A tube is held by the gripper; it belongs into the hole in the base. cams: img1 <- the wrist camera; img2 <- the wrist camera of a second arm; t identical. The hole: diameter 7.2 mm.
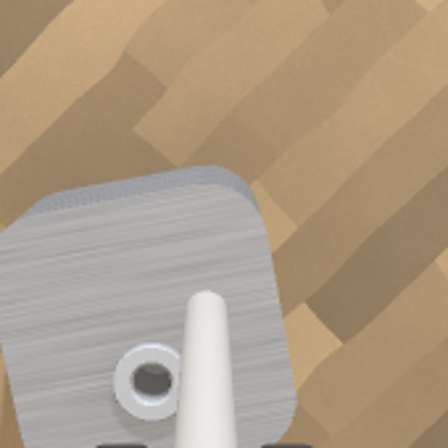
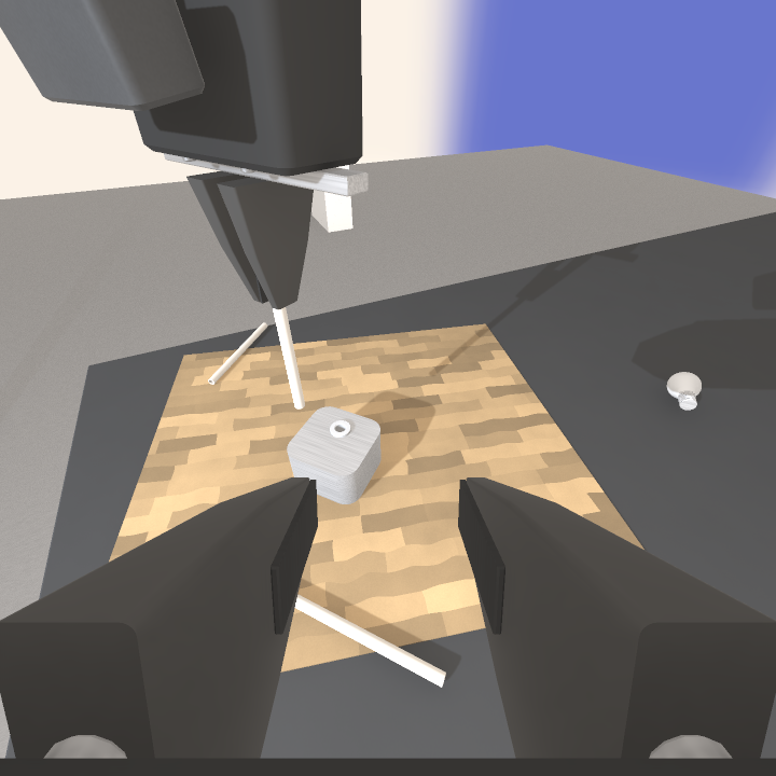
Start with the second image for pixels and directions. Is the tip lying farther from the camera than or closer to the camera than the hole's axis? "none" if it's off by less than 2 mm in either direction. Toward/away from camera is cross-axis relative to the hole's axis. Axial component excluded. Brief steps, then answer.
The second image: tip at [299, 405], hole at [340, 427]
The first image: tip at [206, 311], hole at [151, 384]
Let g be the gap along the axis, d the offset away from the second image's camera, and s the offset to the right in the second image
s ≈ -23.5 mm
In the second image it looks 16.8 mm out along the axis: 0.69 g + 0.73 d + 0.05 s = 16.8
In the first image it looks 6.3 mm across the axis (right is positive): 0.85 d - 0.52 s = 6.3
Solving: g = 33.4 mm, d = -7.0 mm
Answer: closer

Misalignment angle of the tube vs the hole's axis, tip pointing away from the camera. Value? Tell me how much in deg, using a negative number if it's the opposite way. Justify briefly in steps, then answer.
Tip at [299, 405]
50 mm back along its center line: [285, 337]
If it were straight, that would be at [285, 337]
The difference has a component of 0.0 px closer to the camera
At about 1.03 px/mm, that's 0.0 / 1.03 = 0.0 mm
Its tail end leans asin(0.0 / 50) = 0° that way
Answer: 0
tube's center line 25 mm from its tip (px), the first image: [205, 360]
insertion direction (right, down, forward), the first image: [0.00, -0.14, 0.99]
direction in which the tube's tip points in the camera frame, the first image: [0.00, -0.14, 0.99]
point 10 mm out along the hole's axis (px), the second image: [339, 417]
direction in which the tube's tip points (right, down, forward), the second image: [0.00, 0.75, 0.66]
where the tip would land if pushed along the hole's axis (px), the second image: [307, 441]
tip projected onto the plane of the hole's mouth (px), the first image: [206, 266]

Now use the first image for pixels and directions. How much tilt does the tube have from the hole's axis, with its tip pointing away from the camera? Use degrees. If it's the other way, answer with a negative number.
0

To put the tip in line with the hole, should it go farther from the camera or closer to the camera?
farther

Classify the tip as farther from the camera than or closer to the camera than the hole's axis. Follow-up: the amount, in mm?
23.2 mm closer
